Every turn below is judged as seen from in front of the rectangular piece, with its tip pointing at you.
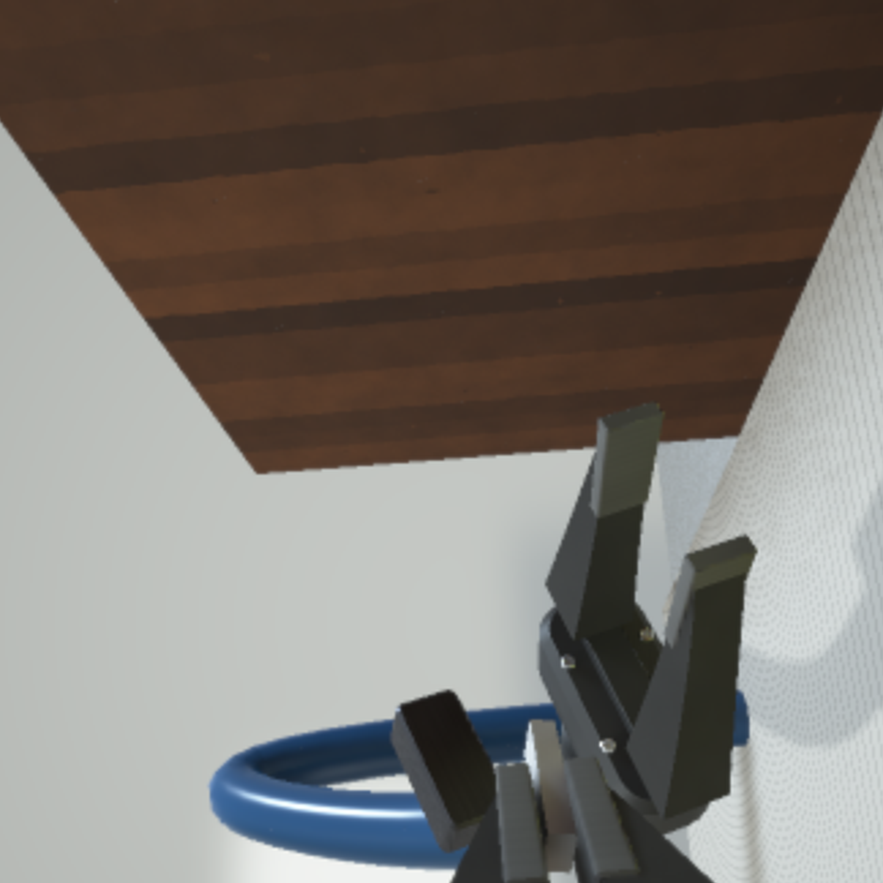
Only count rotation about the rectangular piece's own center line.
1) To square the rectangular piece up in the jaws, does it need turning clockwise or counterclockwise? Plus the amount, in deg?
clockwise, 11 deg
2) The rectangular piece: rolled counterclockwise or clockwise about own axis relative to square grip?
counterclockwise
